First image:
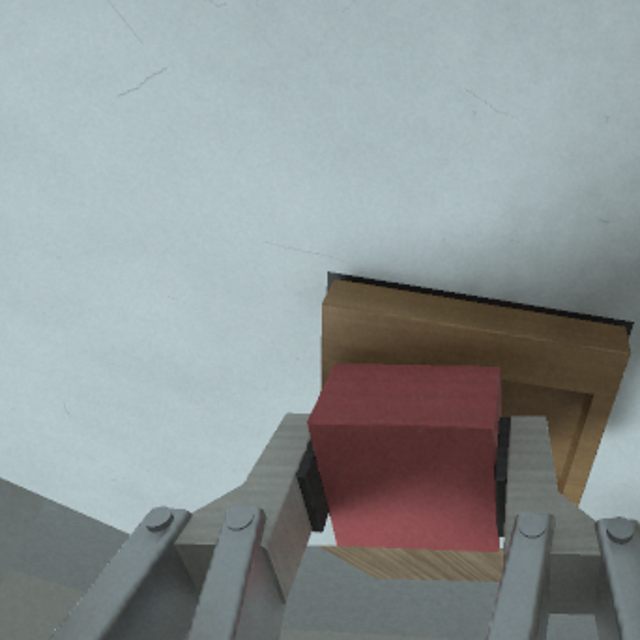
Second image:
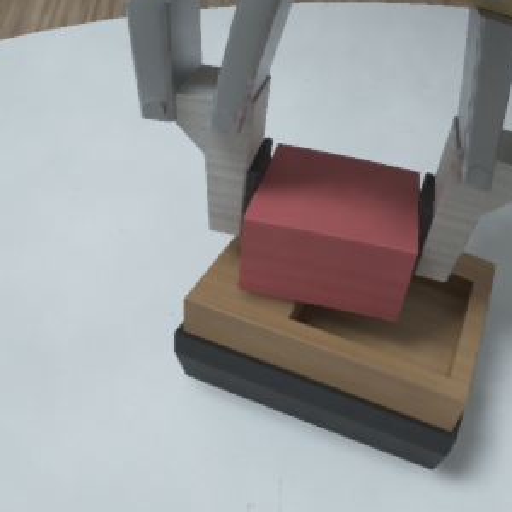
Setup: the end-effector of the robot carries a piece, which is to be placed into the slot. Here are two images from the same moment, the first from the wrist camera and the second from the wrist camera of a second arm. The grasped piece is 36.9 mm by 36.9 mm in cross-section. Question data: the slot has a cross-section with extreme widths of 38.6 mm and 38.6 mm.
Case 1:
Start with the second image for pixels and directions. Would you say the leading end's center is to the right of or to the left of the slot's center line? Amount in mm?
Left, 17.3 mm
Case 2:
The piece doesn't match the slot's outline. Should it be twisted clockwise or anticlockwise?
clockwise
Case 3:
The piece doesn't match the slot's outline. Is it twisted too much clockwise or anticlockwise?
anticlockwise
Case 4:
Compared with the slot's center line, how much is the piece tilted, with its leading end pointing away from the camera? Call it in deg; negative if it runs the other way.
-0.2
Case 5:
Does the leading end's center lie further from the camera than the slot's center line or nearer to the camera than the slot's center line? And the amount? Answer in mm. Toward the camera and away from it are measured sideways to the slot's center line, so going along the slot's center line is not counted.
Further, 5.6 mm
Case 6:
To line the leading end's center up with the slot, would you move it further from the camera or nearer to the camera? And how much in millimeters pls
Nearer, 5.6 mm
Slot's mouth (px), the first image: [497, 442]
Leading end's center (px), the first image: [424, 427]
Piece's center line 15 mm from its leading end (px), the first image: [412, 474]
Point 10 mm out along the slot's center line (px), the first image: [495, 473]
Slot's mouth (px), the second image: [389, 297]
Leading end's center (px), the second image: [327, 258]
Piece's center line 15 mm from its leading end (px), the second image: [337, 208]
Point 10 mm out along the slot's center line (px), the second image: [399, 266]
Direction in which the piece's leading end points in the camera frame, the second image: [-0.14, 0.64, 0.76]
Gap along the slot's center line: 2.3 mm
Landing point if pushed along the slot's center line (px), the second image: [326, 265]
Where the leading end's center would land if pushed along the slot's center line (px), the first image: [425, 421]
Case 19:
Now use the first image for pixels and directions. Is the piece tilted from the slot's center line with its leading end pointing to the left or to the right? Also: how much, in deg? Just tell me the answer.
Right, 1.3 degrees
